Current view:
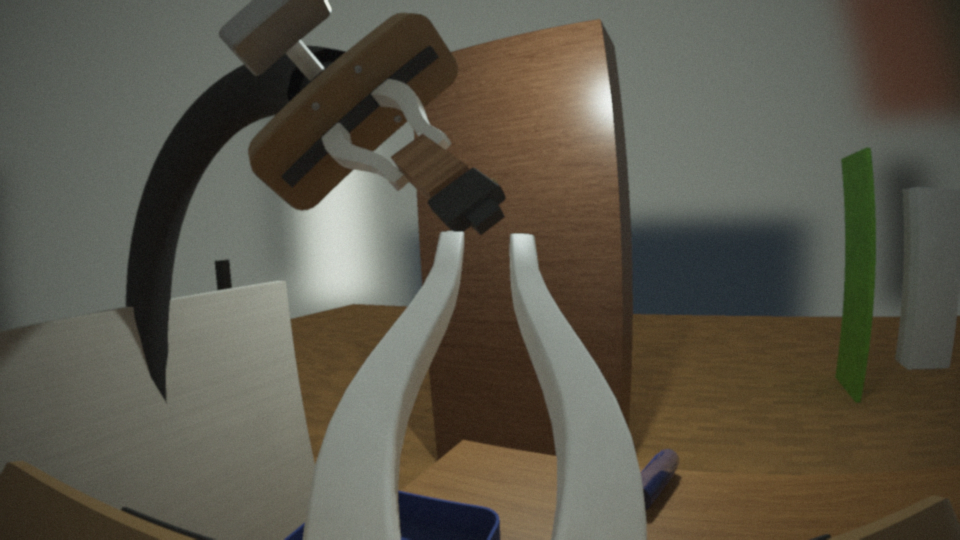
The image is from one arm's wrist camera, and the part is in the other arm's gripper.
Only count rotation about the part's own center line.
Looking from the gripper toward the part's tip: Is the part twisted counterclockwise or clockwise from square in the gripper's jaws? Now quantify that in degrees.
6° counterclockwise
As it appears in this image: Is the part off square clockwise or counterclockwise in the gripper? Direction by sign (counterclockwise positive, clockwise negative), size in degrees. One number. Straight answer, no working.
-6
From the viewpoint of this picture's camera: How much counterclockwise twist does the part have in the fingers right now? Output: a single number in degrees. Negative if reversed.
-6
